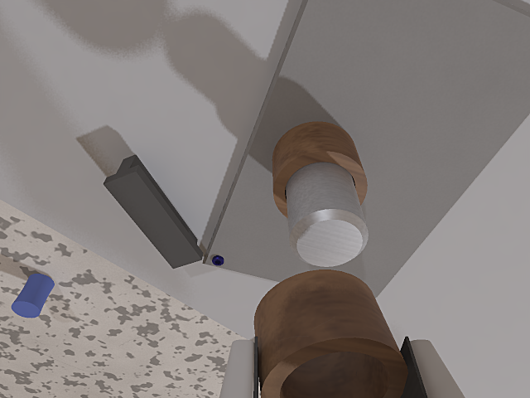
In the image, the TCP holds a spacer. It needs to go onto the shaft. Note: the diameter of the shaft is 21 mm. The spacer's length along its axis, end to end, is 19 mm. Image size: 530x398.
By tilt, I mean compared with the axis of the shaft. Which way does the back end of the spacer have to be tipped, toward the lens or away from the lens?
Away from the lens
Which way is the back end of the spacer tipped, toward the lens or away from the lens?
Toward the lens
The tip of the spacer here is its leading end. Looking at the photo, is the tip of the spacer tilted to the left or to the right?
To the left.
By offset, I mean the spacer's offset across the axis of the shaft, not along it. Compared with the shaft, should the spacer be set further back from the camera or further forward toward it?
Further forward
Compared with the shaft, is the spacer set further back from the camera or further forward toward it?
Further back
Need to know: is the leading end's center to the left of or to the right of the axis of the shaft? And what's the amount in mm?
6.1 mm left
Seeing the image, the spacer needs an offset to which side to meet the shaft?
The right
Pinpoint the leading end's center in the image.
x=315, y=316
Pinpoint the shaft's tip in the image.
x=329, y=244
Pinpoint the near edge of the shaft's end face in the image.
x=326, y=220
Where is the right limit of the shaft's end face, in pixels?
x=362, y=240
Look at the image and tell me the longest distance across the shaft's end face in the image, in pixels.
66
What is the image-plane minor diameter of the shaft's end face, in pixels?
46
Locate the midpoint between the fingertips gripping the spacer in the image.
x=327, y=357
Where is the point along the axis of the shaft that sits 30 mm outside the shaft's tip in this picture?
x=348, y=347
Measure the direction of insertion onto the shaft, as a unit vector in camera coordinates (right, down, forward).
[0.00, -0.61, 0.79]
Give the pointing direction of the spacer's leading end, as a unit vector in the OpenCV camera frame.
[-0.10, -0.50, 0.86]
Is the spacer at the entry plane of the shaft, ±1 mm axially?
No
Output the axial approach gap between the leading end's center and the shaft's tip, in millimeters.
18.6
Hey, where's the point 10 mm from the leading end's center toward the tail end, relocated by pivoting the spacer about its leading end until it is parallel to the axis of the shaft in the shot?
x=319, y=356
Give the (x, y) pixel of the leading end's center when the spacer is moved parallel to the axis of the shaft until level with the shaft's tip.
x=308, y=258
